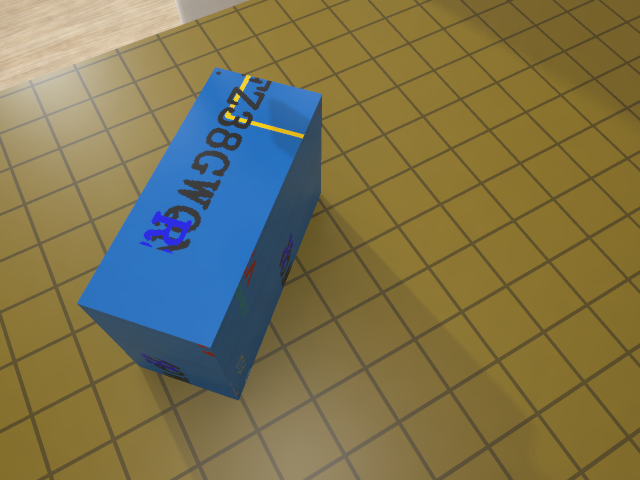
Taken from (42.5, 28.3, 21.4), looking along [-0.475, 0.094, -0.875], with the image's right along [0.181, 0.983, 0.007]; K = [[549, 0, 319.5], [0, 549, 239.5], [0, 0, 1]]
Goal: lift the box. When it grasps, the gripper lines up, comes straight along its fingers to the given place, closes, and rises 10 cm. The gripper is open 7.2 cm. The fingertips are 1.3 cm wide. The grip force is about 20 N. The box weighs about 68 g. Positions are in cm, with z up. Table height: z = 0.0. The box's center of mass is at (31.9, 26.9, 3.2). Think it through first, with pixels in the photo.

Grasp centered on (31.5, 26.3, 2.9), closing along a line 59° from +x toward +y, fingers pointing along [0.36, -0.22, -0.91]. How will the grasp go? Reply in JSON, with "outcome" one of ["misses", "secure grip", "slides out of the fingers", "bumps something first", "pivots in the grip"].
Open fingertips: (130, 206) and (299, 264)
Their height above the table: 2.9 cm
Way in: clear.
The fingers overlap it by 4.2 cm from their tips.
Width at the pads: 4.2 cm
Once gripped, the pads press on it head-on.
Weight: about 68 g
Center of mass: (227, 235)
The pads can hold that.
Answer: {"outcome": "secure grip"}
